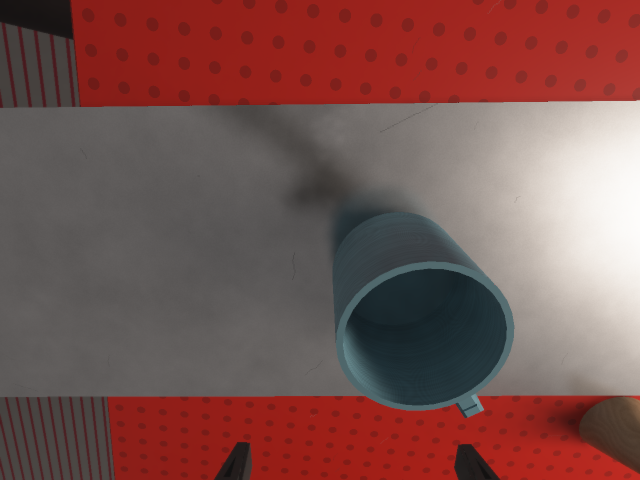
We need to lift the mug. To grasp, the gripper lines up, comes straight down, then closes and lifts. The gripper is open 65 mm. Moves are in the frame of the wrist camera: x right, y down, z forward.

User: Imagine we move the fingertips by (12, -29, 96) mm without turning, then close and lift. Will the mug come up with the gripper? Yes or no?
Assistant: Yes

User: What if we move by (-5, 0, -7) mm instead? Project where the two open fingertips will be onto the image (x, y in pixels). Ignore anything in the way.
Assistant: (231, 467) and (448, 469)

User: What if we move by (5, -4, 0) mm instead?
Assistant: (266, 441) and (470, 443)

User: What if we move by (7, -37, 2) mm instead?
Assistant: (273, 337) and (474, 338)

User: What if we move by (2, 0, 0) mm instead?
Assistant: (258, 453) and (462, 455)

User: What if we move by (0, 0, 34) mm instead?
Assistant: (266, 406) and (425, 407)

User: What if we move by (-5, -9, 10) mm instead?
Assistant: (243, 411) and (431, 412)

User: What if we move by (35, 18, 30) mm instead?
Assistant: (353, 456) and (516, 458)
